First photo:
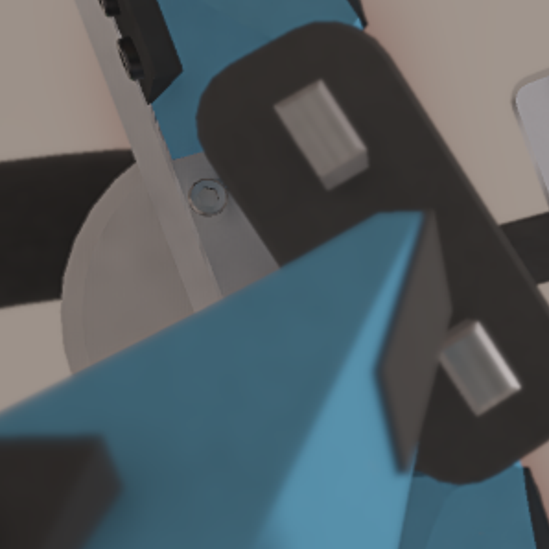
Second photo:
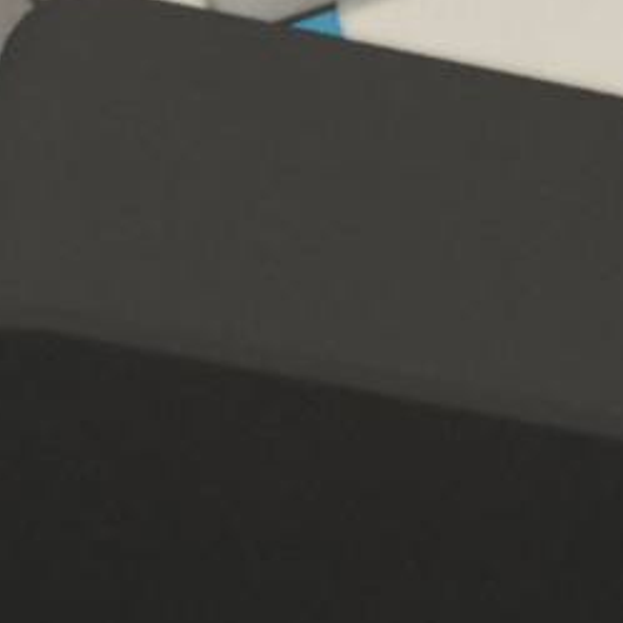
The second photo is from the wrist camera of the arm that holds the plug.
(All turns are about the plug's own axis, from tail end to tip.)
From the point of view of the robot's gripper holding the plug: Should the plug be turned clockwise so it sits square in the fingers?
No
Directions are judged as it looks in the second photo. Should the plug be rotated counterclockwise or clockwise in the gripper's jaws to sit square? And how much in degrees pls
Counterclockwise, 13 degrees
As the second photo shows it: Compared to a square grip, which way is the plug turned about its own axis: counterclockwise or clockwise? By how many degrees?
Clockwise, 13 degrees
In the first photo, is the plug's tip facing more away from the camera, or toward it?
Toward
